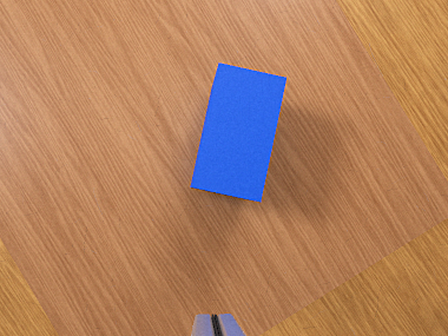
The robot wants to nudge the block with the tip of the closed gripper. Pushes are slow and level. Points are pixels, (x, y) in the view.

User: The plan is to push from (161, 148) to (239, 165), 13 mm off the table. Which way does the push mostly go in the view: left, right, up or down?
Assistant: right

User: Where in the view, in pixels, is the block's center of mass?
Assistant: (233, 138)

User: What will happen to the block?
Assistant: It slides, and turns counterclockwise by about 50° (seen from above).
